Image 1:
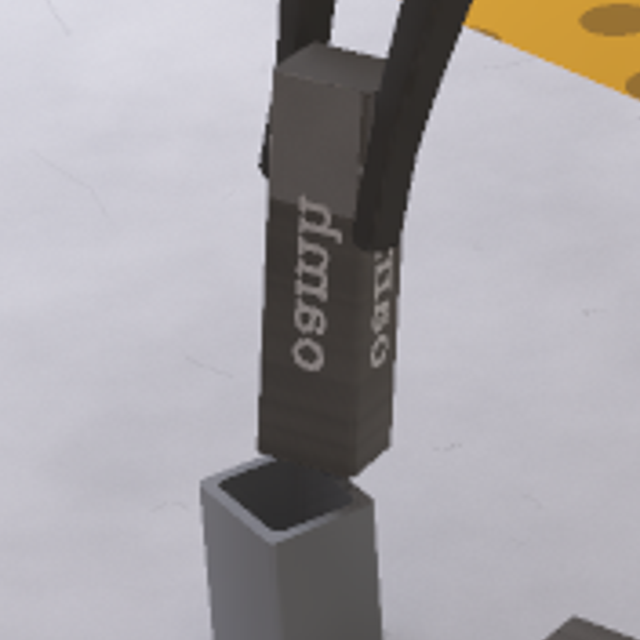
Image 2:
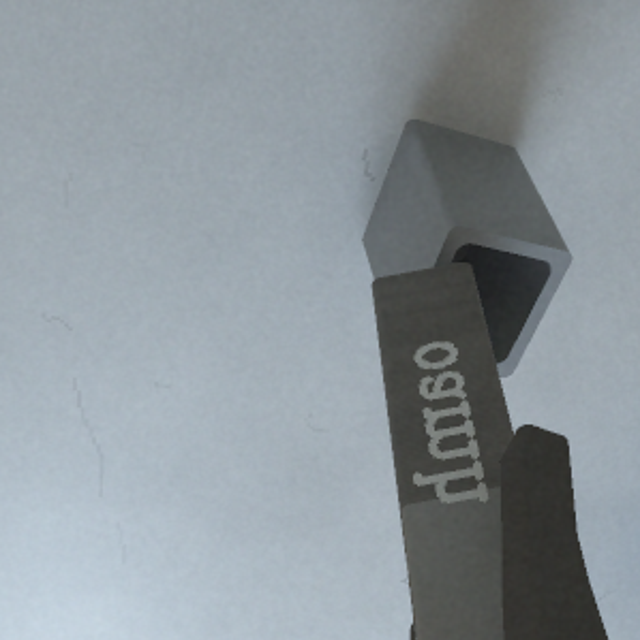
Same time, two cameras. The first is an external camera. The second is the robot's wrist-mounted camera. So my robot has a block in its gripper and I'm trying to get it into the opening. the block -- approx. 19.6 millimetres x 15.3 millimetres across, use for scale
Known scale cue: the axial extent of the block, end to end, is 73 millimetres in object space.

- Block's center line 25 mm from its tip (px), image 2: (450, 425)
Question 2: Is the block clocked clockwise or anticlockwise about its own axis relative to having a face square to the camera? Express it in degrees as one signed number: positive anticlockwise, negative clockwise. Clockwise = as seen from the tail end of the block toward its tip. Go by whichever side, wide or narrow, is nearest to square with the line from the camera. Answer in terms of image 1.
-27
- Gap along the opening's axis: 4 mm
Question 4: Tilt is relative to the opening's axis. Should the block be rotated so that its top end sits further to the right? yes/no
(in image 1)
no
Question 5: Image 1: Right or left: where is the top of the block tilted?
right
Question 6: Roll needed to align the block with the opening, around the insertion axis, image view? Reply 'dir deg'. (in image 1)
cw 30
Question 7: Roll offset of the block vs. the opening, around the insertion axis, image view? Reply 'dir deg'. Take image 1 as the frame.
ccw 30
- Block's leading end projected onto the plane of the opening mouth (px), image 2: (425, 306)
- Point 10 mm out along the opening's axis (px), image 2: (499, 345)
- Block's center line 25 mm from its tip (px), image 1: (330, 320)
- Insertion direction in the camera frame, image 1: [0.02, 0.92, 0.39]
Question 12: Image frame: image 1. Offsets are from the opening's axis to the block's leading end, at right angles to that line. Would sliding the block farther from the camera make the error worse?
Yes
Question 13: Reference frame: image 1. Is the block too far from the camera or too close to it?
Too far from the camera, by 6 mm.
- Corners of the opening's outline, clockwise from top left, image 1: (214, 483), (296, 451), (358, 501), (275, 534)
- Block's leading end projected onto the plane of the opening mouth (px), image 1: (325, 469)
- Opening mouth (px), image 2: (483, 307)
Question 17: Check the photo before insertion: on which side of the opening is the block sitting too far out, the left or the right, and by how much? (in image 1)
The right, 7 mm
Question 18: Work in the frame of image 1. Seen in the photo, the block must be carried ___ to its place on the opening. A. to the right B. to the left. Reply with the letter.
B
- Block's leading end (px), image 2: (430, 323)
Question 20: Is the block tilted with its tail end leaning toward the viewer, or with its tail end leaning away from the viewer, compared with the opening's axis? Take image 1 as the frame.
Away
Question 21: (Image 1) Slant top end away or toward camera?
toward
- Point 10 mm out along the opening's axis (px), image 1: (282, 442)
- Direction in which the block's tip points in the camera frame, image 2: [-0.14, -0.69, 0.71]
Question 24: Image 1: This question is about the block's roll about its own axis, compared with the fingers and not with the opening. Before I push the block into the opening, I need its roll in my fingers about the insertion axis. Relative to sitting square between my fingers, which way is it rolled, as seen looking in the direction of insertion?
Counterclockwise
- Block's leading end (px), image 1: (323, 448)
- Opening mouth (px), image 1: (286, 492)
